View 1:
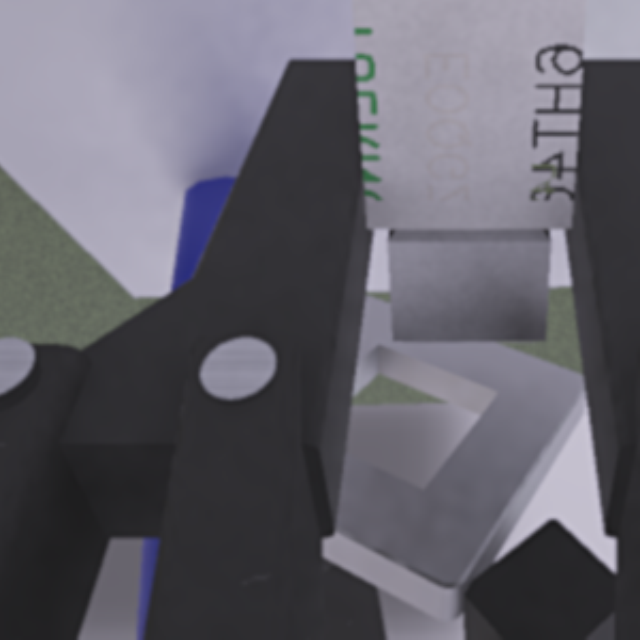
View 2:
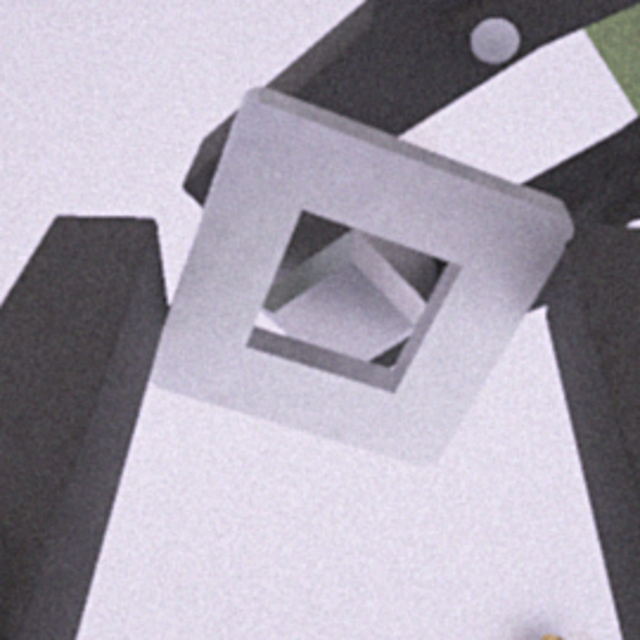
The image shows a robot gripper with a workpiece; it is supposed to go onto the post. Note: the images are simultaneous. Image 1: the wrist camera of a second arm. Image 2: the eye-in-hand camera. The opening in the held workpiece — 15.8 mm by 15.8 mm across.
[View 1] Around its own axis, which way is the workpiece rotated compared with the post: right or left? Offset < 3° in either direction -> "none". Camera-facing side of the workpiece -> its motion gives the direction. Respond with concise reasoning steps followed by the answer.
Across its leading end, its midline runs from [281, 357] to [534, 467]
Matched to the post, that would run from [248, 403] to [547, 414]
So it's rolled about 29° left
So: Left

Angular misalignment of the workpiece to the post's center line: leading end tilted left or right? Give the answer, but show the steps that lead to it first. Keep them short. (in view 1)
Leading end at [398, 408]
10 mm back along its center line: [397, 480]
If it were straight, that would be at [402, 474]
The difference has a component of 4.9 px left
At about 9.07 px/mm, that's 4.9 / 9.07 = 0.5 mm
Its rear end leans asin(0.5 / 10) = 3° that way, so its leading end points right
So: Right

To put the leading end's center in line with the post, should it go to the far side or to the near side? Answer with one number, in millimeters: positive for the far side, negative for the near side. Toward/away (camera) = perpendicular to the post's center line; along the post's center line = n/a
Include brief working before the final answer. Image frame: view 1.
View 1: leading end at [398, 408], post at [469, 306]
View 2: leading end at [350, 284], post at [344, 319]
Let g be the gap along the axis, d the offset away from view 1's camera, and s the offset to the right in view 1
s ≈ -7.9 mm
In view 1 it looks 10.5 mm out along the axis: 0.77 g - 0.64 d - 0.03 s = 10.5
In view 2 it looks -3.5 mm out along the axis: 0.62 g + 0.49 d + 0.62 s = -3.5
Solving: g = 7.7 mm, d = -6.8 mm
So: 6.8

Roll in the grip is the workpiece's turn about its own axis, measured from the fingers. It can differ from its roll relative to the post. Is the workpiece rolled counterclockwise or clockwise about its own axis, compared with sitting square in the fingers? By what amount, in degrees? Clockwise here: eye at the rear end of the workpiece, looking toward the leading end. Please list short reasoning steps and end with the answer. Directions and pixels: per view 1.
Across its leading end, its midline runs from [281, 357] to [534, 467]
Square in the fingers, that would run from [319, 334] to [499, 503]
So it's rolled about 21° clockwise
So: Clockwise, 21°

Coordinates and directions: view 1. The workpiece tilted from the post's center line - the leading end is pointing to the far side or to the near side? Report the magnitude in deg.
Far side, 5°

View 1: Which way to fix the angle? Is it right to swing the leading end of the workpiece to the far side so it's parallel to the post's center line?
No
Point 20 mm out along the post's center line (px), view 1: [469, 437]
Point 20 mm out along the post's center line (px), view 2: [339, 449]
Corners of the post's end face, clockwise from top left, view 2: [272, 313], [351, 260], [415, 326], [338, 373]
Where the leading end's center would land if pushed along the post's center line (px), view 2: [351, 242]
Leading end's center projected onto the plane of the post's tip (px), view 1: [395, 353]

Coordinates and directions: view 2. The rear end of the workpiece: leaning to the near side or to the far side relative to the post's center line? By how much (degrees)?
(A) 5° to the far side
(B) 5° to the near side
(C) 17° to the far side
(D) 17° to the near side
B

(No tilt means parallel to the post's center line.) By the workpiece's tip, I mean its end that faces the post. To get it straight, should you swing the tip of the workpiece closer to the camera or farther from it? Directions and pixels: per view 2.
closer

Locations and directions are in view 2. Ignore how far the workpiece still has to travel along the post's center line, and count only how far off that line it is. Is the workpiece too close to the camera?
Yes.

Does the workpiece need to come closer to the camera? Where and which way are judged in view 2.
No.
